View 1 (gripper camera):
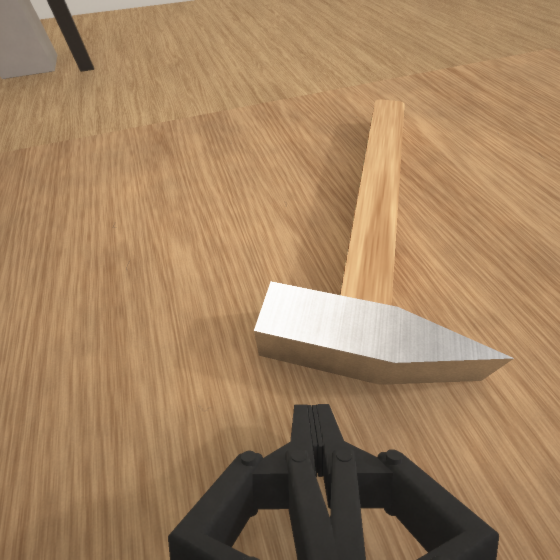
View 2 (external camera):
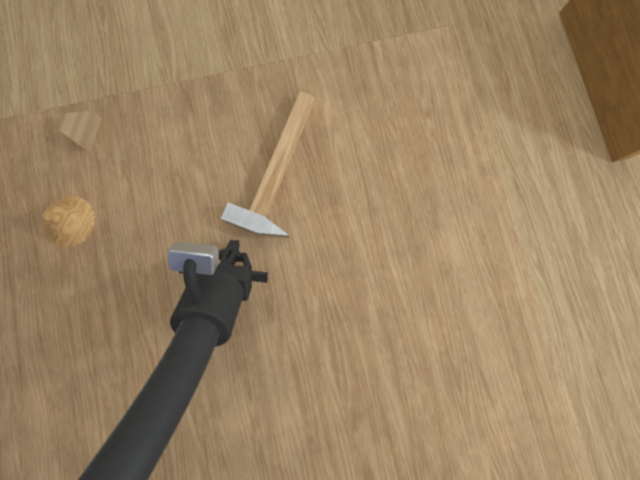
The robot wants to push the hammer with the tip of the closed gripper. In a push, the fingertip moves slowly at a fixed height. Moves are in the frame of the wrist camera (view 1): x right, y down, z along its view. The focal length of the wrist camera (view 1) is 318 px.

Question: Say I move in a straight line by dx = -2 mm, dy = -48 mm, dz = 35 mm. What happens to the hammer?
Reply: It slides, and turns clockwise by about 30° (seen from above).

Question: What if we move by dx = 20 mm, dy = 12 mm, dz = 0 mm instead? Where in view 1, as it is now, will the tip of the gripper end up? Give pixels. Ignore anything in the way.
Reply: (361, 447)

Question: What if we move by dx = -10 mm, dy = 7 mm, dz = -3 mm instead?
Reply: (286, 439)
